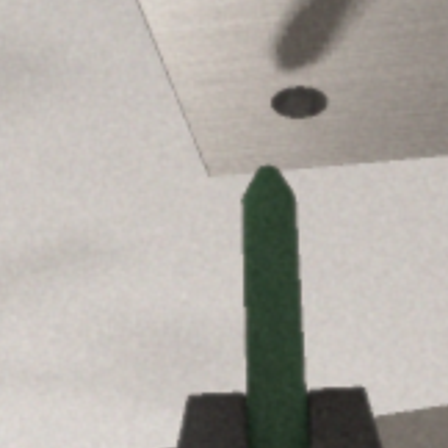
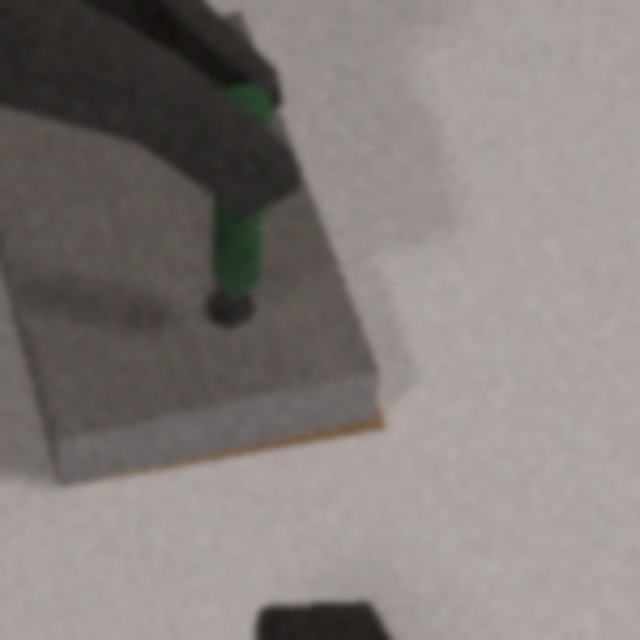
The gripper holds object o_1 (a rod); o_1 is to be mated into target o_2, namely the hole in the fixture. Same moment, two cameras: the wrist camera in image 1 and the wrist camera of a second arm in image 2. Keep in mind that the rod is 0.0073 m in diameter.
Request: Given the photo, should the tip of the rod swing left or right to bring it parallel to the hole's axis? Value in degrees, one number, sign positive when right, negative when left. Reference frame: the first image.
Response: 1
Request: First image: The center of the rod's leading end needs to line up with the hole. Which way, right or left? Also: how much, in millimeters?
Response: 4.6 mm right
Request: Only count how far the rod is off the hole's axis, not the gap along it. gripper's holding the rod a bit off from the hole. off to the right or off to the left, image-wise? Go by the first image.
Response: to the left
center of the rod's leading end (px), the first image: [267, 170]
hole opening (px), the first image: [299, 102]
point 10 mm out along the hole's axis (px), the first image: [301, 164]
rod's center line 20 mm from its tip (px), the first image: [273, 307]
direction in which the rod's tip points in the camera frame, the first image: [-0.05, -0.89, 0.45]
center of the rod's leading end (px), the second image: [235, 290]
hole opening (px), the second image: [228, 305]
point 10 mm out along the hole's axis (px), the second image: [230, 268]
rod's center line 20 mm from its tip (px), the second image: [238, 207]
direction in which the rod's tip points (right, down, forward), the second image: [0.12, 0.57, 0.81]
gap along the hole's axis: 10.8 mm
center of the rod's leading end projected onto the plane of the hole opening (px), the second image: [233, 330]
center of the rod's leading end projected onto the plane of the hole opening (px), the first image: [266, 103]
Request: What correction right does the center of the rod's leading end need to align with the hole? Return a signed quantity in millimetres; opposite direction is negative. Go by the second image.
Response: -0.9
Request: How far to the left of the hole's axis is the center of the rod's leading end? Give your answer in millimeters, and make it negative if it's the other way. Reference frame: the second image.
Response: -0.9
